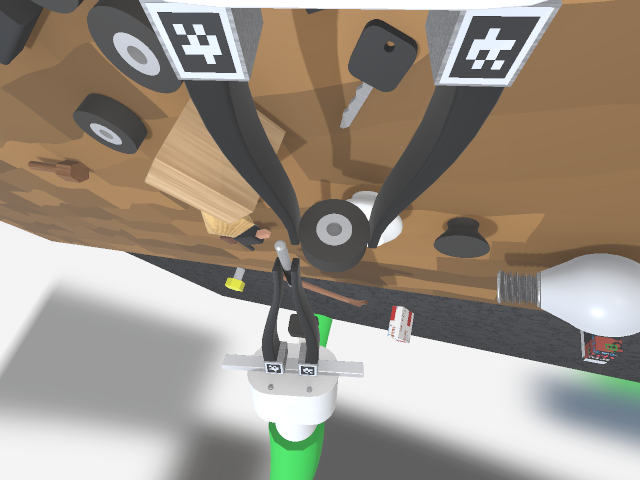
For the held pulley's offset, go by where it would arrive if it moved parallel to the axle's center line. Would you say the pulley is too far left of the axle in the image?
No
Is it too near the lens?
Yes
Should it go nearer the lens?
No
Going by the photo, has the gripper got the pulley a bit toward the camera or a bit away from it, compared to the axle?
A bit toward the camera, 8 mm.
